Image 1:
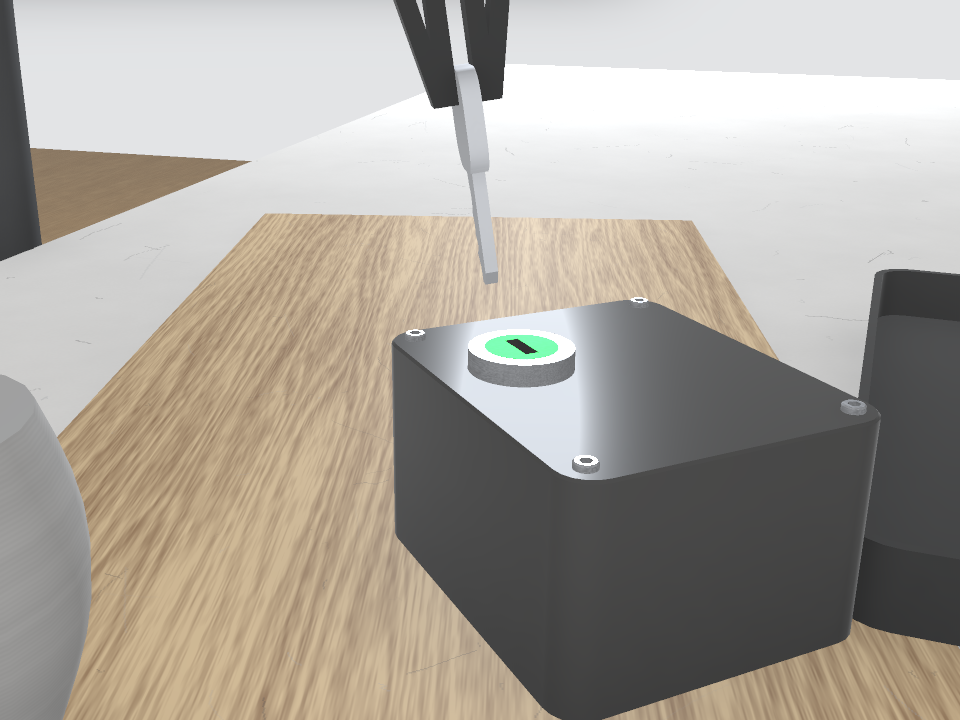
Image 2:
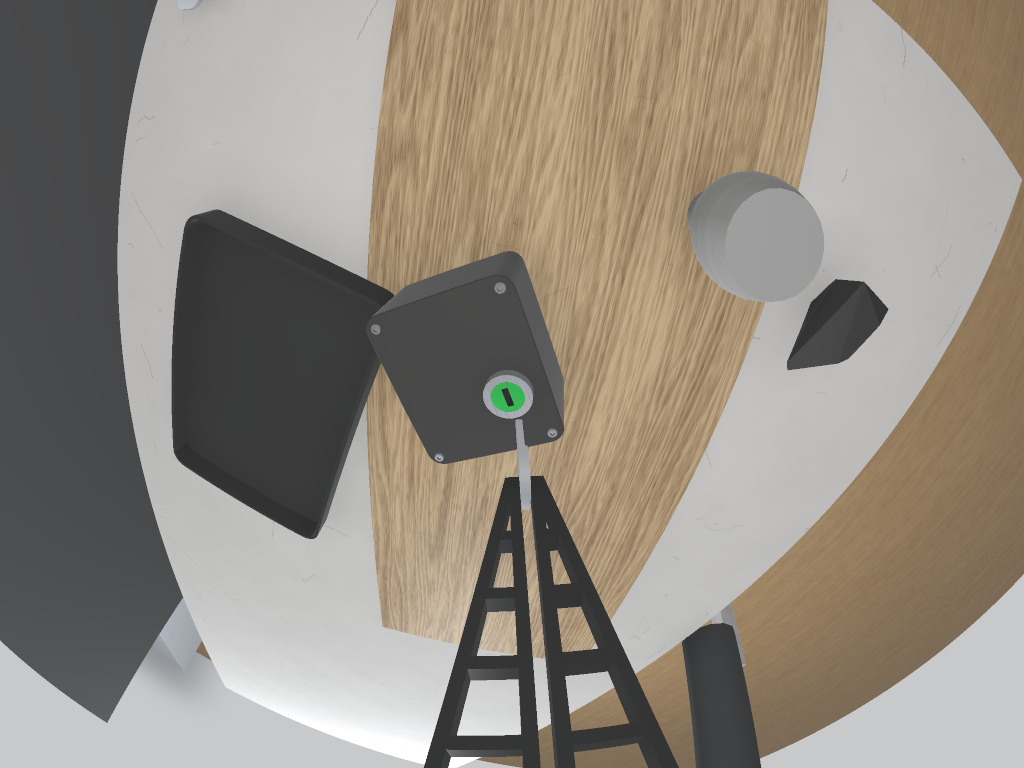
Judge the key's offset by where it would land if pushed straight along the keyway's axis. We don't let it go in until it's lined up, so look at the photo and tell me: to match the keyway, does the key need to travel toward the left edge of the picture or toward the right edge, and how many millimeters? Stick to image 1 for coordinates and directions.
Toward the right edge, 6.2 mm
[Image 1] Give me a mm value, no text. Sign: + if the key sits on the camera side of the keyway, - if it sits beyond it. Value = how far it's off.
-4.0
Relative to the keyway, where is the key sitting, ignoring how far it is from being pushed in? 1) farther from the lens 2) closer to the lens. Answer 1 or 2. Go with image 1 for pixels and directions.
1
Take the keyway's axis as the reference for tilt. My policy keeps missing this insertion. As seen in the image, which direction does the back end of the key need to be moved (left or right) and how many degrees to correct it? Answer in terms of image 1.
Right, 8 degrees
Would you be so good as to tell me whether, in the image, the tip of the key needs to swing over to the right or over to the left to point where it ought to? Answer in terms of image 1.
It needs to swing 8° over to the left.
